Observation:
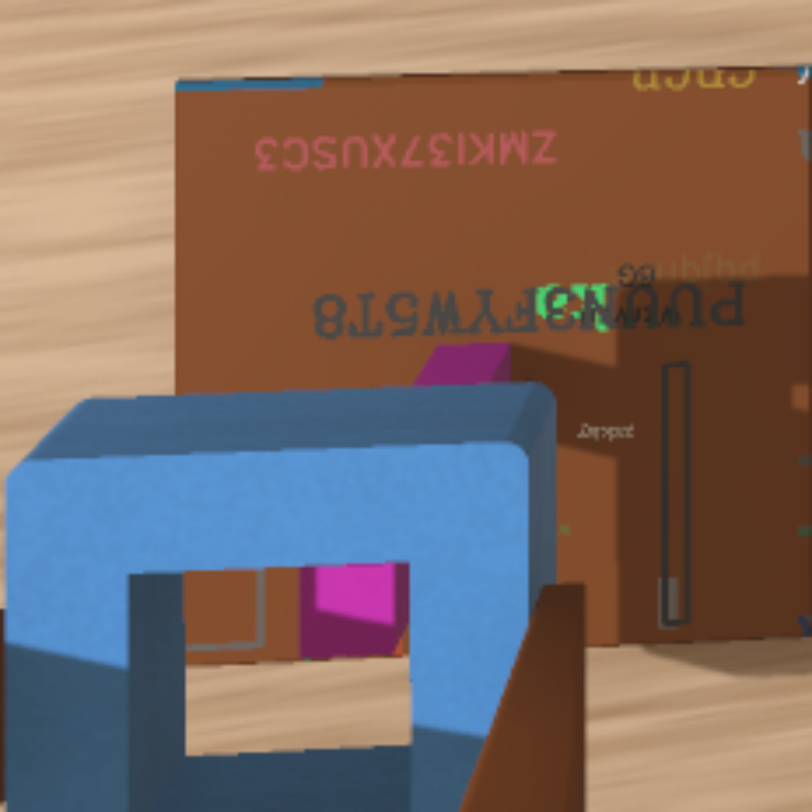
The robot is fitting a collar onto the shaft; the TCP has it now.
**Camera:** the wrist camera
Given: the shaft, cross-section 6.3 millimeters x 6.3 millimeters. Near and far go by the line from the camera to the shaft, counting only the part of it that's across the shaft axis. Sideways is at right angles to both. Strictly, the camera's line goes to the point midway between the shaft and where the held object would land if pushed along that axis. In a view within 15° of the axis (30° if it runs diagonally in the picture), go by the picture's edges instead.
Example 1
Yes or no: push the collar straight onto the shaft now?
Yes. It's lined up and straight, so guide it straight on.
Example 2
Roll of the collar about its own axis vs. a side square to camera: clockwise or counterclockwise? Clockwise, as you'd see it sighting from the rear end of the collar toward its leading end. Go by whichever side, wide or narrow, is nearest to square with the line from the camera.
Counterclockwise
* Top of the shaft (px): [346, 611]
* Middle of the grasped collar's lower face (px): [316, 623]
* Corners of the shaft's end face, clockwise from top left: [299, 568], [393, 563], [393, 654], [299, 658]
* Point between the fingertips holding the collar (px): [298, 659]
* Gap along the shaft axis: 1 mm
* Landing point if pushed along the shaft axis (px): [321, 613]
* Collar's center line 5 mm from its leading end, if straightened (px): [293, 663]
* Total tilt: 0°
